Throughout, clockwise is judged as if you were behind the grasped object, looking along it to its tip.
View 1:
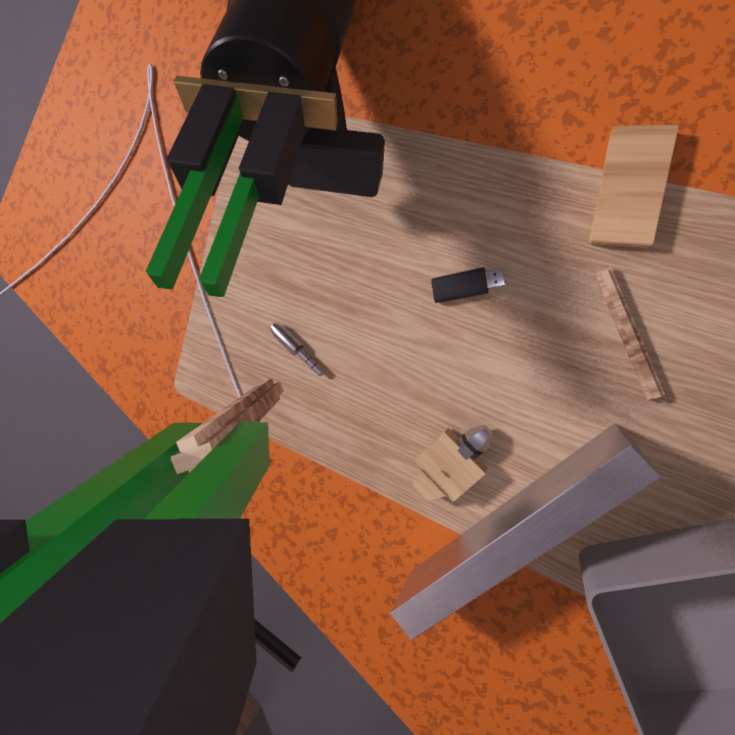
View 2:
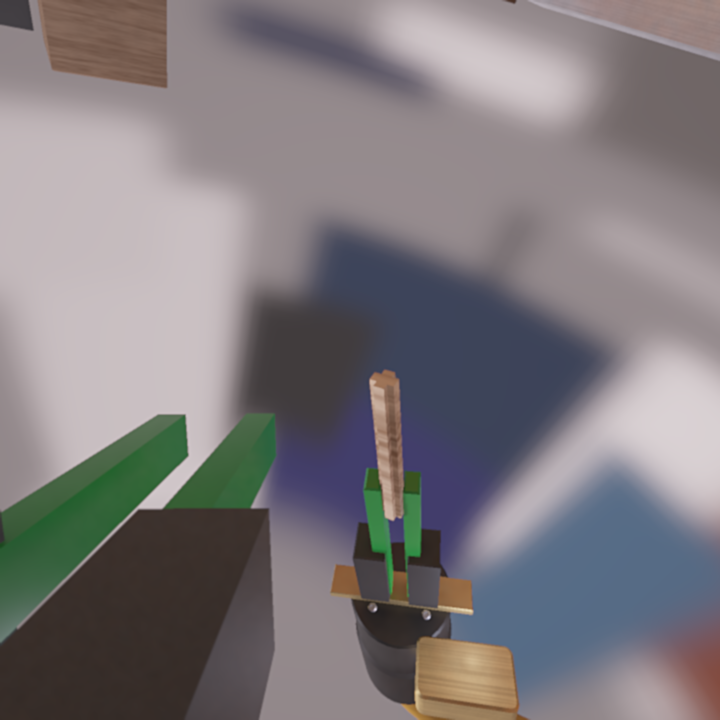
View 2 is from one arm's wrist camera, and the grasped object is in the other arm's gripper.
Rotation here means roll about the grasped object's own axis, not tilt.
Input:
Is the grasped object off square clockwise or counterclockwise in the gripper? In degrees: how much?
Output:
20° counterclockwise
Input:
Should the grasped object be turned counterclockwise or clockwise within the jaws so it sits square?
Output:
Clockwise
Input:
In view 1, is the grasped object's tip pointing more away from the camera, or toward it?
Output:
Away
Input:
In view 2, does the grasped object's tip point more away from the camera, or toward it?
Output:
Toward
